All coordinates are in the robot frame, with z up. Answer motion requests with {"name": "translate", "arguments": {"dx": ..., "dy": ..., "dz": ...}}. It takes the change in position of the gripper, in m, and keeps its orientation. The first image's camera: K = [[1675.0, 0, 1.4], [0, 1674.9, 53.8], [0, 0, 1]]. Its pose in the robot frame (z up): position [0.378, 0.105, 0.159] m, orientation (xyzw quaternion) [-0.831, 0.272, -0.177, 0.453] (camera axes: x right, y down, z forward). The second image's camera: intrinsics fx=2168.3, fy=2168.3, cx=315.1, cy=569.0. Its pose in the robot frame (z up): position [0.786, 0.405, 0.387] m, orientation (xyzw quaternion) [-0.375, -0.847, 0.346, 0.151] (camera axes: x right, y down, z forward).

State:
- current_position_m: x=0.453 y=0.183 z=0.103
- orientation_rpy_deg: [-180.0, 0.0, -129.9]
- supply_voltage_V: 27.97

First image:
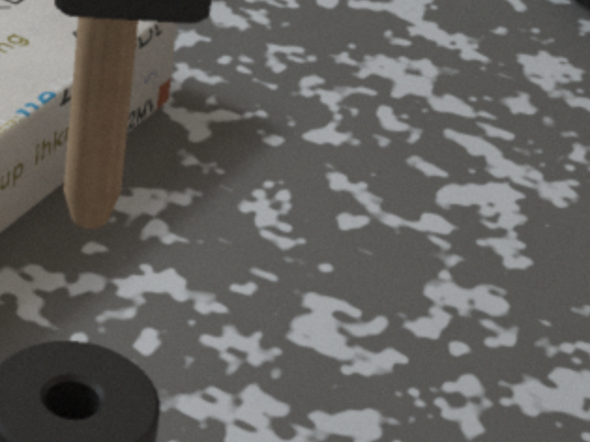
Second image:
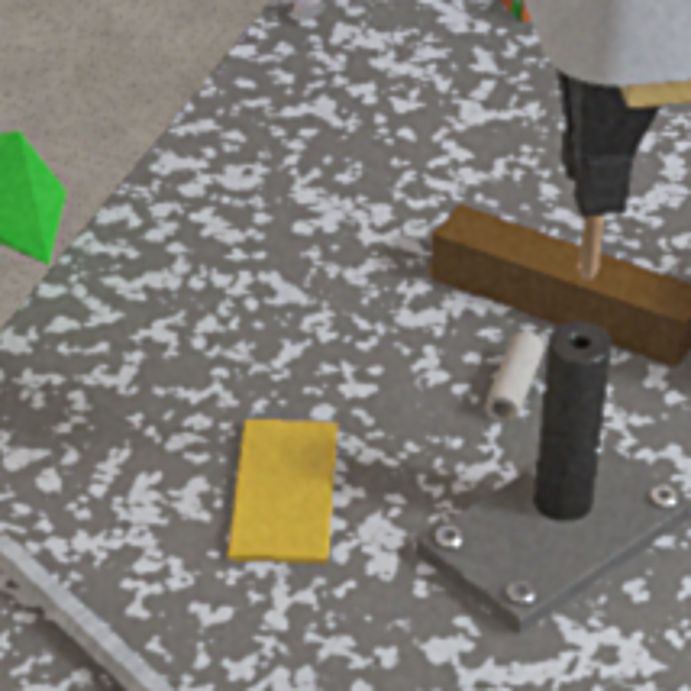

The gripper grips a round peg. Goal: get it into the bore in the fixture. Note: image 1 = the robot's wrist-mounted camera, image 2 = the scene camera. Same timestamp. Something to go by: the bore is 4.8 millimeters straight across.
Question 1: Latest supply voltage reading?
27.97 V

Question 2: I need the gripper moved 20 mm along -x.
{"name": "translate", "arguments": {"dx": -0.020, "dy": 0.000, "dz": 0.000}}
